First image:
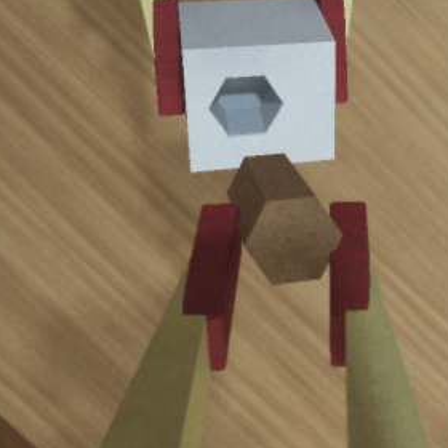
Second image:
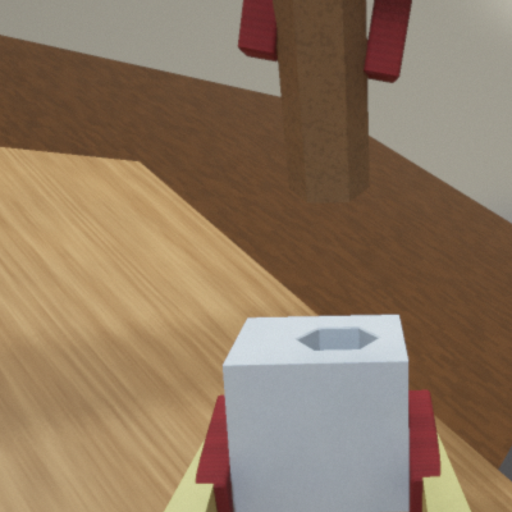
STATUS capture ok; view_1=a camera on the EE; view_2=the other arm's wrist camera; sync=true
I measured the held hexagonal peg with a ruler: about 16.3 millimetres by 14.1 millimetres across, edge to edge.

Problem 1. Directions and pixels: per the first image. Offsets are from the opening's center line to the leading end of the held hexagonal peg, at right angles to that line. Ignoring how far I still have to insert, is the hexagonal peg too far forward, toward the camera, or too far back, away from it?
It's too far back.
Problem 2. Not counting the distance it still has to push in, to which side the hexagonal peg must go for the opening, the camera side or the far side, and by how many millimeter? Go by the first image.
To the camera side, 4 mm.
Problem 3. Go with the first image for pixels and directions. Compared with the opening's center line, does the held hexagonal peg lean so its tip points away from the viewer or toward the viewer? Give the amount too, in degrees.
18.1° away
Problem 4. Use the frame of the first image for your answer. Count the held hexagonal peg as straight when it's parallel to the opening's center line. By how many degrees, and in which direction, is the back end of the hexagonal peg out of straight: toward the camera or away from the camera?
18.1°, toward the camera
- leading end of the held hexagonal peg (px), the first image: (266, 188)
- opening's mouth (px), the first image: (246, 106)
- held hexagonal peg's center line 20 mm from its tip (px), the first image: (278, 211)
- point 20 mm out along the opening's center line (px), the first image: (255, 146)
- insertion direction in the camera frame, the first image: [-0.26, -0.42, 0.87]
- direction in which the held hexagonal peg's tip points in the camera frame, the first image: [-0.26, -0.12, 0.96]
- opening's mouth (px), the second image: (337, 337)
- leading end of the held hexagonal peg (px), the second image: (329, 187)
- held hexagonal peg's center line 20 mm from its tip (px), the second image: (324, 88)
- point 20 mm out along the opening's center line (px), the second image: (335, 242)
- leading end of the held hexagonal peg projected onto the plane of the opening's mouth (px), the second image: (333, 332)
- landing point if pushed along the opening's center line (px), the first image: (251, 121)
